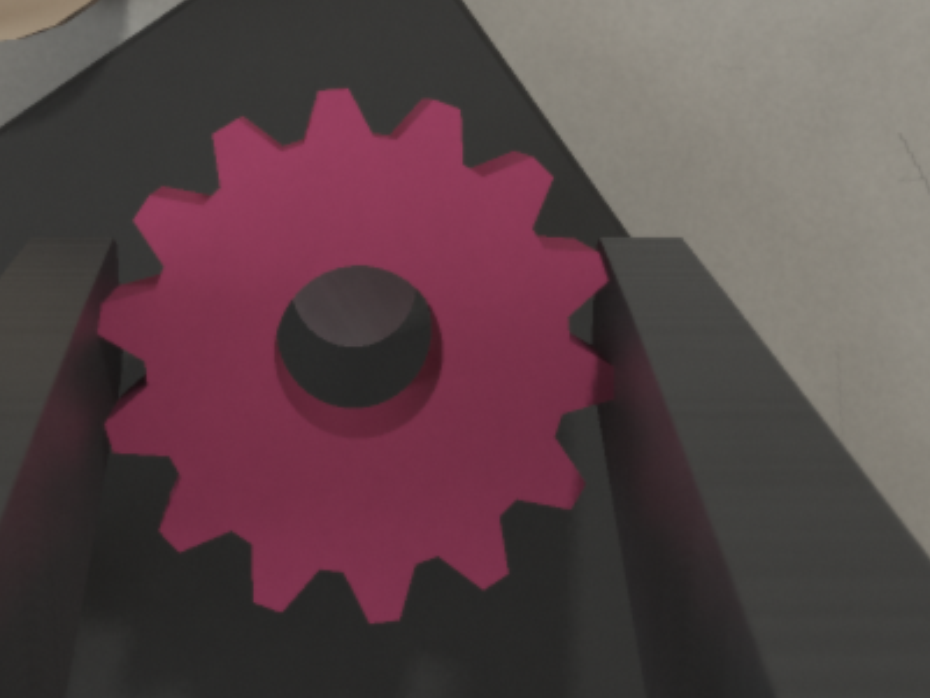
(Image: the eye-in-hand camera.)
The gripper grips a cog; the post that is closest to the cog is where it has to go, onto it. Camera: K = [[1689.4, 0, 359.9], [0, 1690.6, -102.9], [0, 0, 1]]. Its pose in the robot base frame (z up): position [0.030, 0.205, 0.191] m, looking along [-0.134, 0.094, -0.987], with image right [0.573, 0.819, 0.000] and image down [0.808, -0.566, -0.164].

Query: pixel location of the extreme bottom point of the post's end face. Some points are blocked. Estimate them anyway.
(353, 346)
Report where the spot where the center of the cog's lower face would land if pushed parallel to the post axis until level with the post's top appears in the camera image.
(354, 316)
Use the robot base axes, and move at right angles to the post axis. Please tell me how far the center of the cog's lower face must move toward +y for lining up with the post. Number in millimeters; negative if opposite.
2
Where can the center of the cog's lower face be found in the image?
(354, 329)
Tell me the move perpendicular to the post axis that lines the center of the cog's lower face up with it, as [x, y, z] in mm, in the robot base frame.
[-2.6, 1.7, 0.0]
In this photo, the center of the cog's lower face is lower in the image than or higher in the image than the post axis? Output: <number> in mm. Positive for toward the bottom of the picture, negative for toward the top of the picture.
3
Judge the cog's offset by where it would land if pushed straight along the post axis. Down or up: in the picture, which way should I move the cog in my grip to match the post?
up
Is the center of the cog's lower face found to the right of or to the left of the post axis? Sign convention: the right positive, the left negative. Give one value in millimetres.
0
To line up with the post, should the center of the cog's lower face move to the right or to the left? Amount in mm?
0 mm
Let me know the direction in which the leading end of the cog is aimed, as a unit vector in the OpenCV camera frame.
[-0.03, 0.11, 0.99]
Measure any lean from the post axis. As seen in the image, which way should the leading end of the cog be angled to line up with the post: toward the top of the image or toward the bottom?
bottom
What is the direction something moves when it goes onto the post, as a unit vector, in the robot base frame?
[0.00, 0.00, -1.00]
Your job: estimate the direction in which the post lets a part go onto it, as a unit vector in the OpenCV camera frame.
[0.00, 0.16, 0.99]
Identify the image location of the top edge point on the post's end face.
(353, 217)
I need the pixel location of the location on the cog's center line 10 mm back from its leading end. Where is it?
(358, 347)
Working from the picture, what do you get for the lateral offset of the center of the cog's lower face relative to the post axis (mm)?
3 mm
